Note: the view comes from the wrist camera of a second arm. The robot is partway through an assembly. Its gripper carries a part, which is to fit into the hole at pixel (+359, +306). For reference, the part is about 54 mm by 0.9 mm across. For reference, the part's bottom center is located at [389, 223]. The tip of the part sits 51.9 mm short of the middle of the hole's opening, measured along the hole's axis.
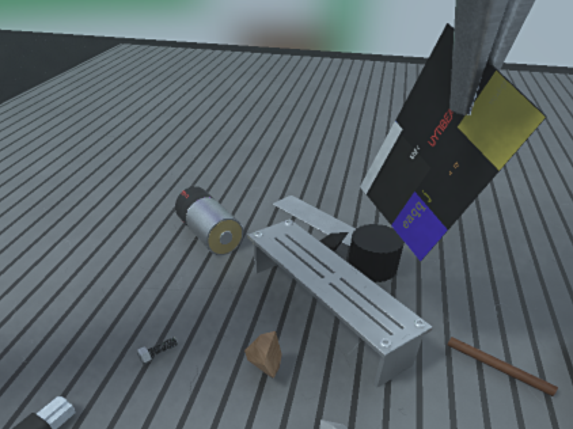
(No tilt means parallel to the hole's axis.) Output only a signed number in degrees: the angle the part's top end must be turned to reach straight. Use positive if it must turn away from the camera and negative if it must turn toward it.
13
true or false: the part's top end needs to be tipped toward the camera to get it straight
false
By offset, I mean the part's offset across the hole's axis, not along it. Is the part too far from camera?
Yes
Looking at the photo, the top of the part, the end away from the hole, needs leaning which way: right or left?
left
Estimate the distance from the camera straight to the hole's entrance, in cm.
26.7 cm
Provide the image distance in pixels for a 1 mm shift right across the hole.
1.7
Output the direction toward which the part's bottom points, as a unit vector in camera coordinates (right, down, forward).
[-0.23, 0.46, 0.86]
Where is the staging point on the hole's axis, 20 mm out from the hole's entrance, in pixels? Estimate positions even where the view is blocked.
[364, 280]
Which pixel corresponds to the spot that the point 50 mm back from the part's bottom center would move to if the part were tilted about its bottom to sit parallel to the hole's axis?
[409, 126]
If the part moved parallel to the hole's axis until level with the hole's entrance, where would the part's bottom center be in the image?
[374, 296]
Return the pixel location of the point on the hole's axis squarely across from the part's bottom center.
[372, 232]
